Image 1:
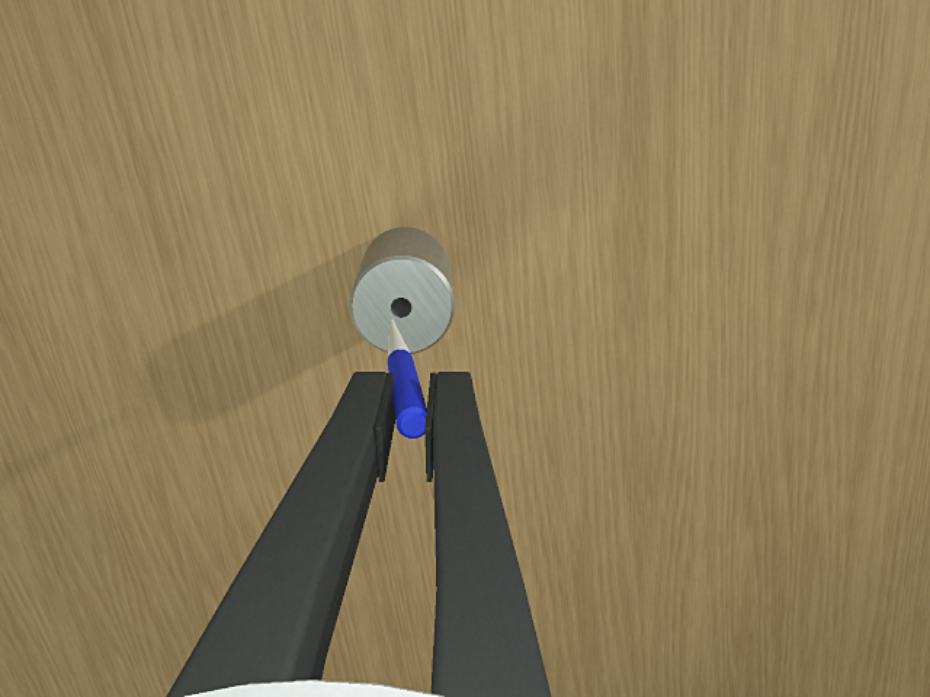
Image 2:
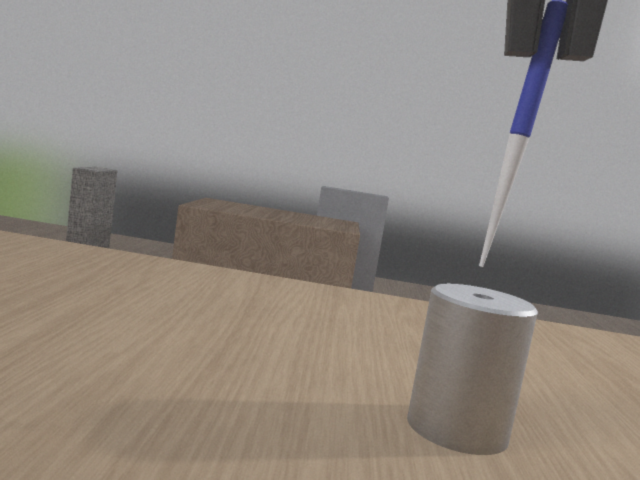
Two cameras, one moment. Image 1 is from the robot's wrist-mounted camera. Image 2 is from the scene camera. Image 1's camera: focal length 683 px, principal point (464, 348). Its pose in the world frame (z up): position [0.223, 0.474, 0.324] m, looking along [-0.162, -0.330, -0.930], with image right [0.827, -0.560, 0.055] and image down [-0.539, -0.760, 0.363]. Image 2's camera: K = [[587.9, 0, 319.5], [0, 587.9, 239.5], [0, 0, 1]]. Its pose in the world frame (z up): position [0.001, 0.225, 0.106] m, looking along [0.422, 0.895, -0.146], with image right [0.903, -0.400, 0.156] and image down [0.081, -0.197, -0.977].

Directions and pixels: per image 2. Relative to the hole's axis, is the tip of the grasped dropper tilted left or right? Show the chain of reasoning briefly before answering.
Tip at (481, 266)
50 mm back along its center line: (516, 146)
If it were straight, that would be at (506, 143)
The difference has a component of 10.9 px right
At about 2.62 px/mm, that's 10.9 / 2.62 = 4.2 mm
Its rear end leans asin(4.2 / 50) = 5° that way, so its tip points left
Answer: Left
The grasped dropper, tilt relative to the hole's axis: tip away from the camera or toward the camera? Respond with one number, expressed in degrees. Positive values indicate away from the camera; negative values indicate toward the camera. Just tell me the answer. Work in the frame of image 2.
-6
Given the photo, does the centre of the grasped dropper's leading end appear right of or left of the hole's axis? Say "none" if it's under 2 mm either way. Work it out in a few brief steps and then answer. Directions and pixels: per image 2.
Tip at (481, 266), hole at (483, 296)
Gap along the axis ≈ 12.4 mm
Pushed straight in, it lands at (475, 295)
Its miss has a component of 7.8 px left
Scale that way ≈ 2.54 px/mm
Offset = 7.8 / 2.54 = 3.1 mm
Answer: Left
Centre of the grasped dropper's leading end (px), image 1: (391, 321)
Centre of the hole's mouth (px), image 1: (401, 307)
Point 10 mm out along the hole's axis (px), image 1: (400, 315)
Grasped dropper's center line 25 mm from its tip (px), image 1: (395, 337)
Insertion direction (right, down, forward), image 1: [-0.05, -0.36, 0.93]
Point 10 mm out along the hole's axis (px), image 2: (487, 273)
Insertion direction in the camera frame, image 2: [-0.16, 0.98, 0.15]
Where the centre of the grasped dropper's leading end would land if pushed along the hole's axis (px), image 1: (393, 311)
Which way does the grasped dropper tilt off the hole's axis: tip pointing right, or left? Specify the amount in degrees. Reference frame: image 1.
5° left
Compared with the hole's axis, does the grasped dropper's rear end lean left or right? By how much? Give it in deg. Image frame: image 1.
5° right
